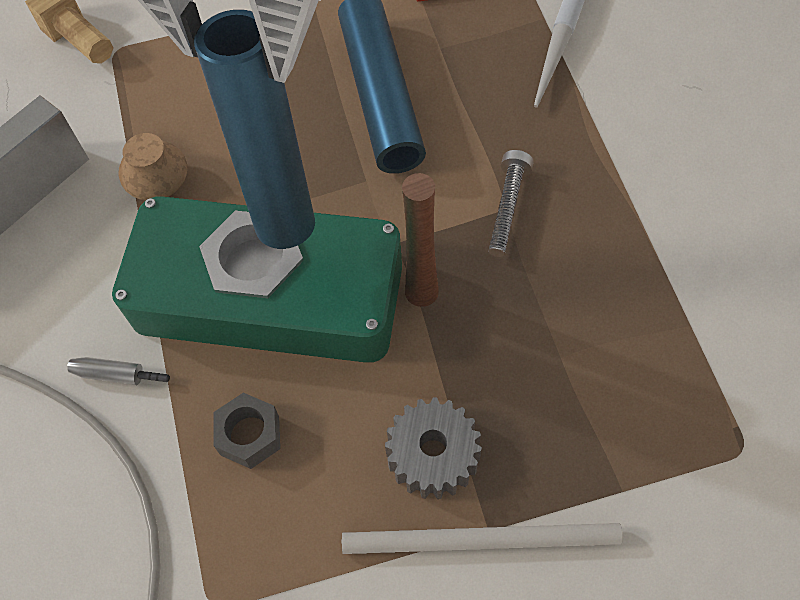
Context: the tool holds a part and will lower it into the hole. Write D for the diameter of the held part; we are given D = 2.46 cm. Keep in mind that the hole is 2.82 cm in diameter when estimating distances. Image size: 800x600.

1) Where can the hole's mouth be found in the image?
x=250, y=252
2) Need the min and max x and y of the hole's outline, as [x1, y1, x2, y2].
[218, 224, 282, 280]
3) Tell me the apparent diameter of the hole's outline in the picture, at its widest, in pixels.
65 px
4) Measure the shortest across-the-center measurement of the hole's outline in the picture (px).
55 px
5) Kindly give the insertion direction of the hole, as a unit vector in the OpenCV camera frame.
[0.04, 0.45, 0.89]
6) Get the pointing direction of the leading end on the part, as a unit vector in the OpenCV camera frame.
[0.05, 0.52, 0.85]
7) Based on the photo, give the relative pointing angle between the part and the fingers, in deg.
3°
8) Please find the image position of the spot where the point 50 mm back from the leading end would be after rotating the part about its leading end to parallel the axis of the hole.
x=263, y=150
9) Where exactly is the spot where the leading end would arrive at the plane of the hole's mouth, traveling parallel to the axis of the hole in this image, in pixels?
x=294, y=258
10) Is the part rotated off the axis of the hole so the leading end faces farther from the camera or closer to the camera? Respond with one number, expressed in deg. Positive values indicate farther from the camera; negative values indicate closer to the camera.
-5
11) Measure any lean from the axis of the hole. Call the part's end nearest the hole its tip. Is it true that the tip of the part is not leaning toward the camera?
No
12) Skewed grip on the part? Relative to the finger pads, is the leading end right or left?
Right
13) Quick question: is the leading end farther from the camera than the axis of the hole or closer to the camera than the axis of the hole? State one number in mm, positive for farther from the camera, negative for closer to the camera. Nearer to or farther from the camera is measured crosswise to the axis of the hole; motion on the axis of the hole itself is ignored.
-10
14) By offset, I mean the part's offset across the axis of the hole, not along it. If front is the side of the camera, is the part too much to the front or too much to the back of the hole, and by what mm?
Too much to the front, 10 mm.
